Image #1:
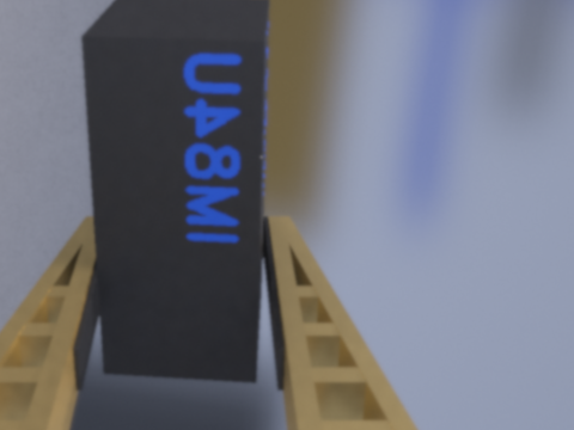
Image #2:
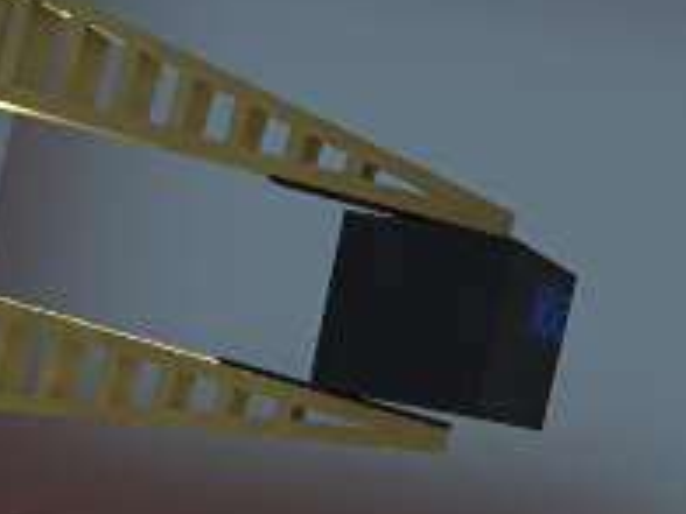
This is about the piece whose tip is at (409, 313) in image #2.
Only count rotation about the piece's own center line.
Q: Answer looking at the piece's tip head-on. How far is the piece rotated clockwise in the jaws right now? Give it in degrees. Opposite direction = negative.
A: -5

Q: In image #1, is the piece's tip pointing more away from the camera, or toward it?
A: away

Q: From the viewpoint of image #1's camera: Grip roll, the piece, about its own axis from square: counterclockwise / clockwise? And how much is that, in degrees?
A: clockwise, 5°
